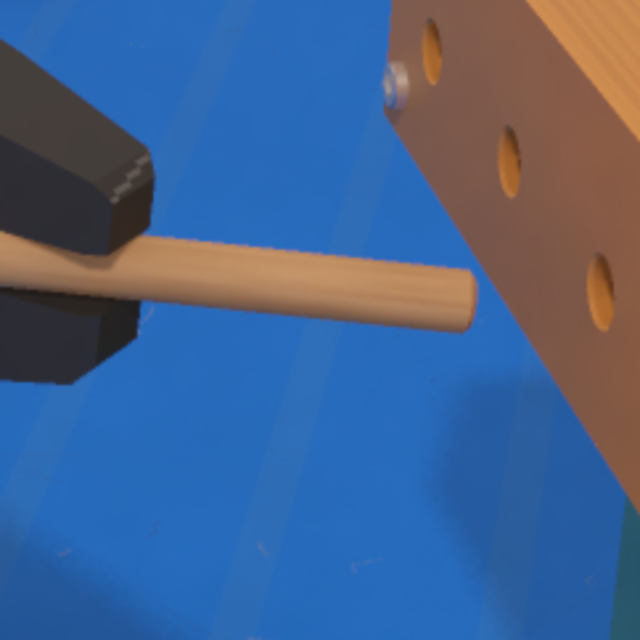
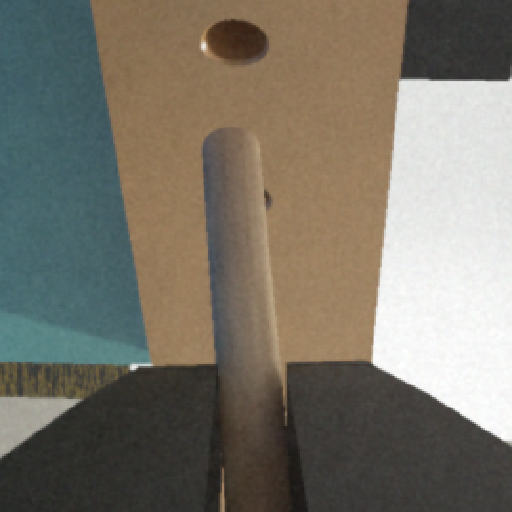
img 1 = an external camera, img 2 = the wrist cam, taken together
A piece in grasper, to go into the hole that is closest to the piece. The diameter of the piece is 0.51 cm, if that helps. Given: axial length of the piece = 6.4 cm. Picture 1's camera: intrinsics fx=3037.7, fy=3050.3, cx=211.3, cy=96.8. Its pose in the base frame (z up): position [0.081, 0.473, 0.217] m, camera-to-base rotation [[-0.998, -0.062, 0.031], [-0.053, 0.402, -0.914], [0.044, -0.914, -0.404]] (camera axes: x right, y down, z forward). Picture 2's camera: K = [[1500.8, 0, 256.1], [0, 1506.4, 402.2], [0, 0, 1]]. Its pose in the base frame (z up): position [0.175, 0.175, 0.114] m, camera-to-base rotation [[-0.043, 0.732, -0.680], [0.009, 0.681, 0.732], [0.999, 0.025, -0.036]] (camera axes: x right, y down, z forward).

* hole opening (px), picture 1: (600, 291)
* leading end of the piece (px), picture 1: (471, 302)
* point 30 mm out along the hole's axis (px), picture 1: (237, 314)
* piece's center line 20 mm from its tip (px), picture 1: (223, 276)
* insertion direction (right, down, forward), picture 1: [0.98, -0.05, 0.21]
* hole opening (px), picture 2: (235, 43)
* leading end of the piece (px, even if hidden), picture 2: (230, 144)
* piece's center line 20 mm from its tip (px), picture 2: (244, 319)
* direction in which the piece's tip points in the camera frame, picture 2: [-0.07, -0.81, 0.59]
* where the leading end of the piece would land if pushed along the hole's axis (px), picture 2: (235, 47)
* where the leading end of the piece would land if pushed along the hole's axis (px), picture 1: (602, 294)

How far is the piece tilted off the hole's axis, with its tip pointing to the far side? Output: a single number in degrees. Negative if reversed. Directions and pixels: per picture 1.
-4.2

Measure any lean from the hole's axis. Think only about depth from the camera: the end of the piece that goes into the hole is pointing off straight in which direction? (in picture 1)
Toward the camera

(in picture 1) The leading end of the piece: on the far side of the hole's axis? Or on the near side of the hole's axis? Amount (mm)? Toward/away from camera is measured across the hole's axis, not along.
near side, 0.5 mm

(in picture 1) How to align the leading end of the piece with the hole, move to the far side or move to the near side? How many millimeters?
far side, 0.5 mm

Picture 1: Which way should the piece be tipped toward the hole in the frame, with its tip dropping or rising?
rising

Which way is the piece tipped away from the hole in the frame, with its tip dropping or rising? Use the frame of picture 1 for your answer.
dropping

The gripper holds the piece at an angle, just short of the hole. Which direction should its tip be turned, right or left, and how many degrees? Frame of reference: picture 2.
Right, 5.6 degrees

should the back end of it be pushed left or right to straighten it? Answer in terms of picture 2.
left
